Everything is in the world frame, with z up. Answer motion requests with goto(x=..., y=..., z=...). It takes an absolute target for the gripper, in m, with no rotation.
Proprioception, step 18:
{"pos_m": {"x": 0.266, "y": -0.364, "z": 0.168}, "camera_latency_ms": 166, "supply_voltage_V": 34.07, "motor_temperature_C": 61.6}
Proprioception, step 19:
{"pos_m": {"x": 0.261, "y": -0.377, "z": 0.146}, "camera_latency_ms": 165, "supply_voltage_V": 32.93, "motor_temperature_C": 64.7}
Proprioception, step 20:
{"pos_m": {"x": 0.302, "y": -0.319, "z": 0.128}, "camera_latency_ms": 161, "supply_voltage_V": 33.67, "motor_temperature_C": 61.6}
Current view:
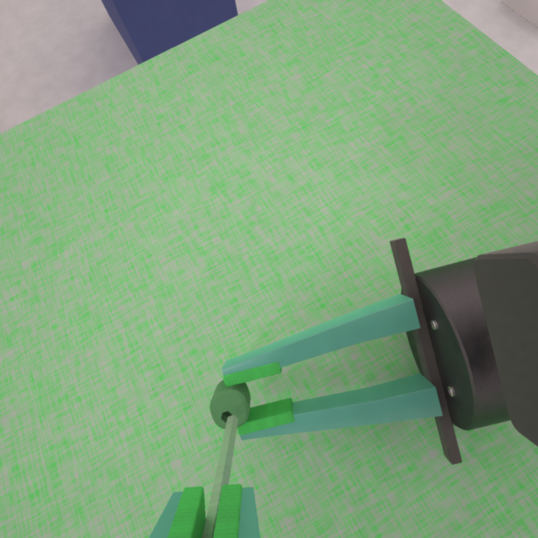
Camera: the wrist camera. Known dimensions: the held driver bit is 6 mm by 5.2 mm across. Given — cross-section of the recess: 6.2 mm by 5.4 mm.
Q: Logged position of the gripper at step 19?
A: {"x": 0.261, "y": -0.377, "z": 0.146}

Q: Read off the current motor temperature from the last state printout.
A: 61.6 C

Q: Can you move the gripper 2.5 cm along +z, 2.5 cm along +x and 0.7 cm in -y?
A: goto(x=0.327, y=-0.326, z=0.153)
